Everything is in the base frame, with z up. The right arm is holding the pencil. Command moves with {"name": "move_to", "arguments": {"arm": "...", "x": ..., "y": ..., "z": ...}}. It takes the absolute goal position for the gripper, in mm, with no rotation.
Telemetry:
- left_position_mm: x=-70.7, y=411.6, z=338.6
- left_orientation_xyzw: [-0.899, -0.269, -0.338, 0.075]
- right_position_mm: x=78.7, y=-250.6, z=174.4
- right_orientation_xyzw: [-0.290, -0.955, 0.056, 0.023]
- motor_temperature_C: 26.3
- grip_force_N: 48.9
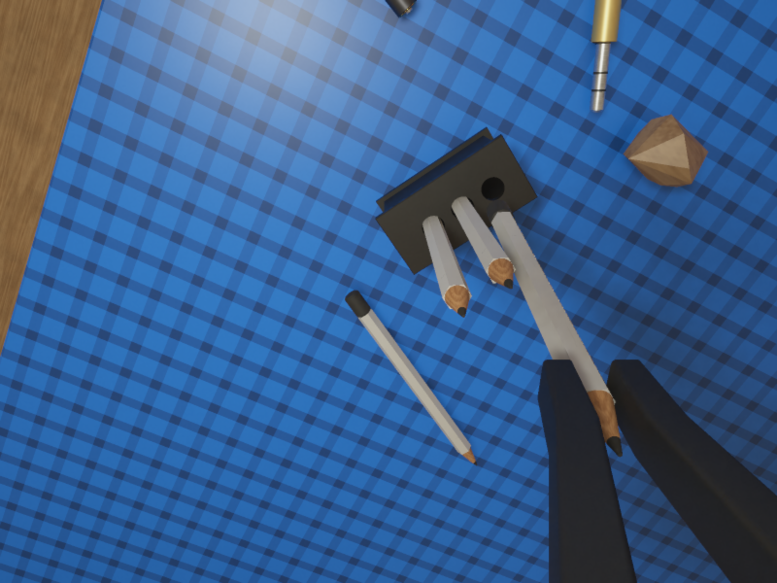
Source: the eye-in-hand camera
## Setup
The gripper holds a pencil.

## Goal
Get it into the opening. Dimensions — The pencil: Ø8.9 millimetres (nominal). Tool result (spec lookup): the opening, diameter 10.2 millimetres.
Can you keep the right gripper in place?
{"name": "move_to", "arguments": {"arm": "right", "x": 78.7, "y": -250.6, "z": 174.4}}

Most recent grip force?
48.9 N
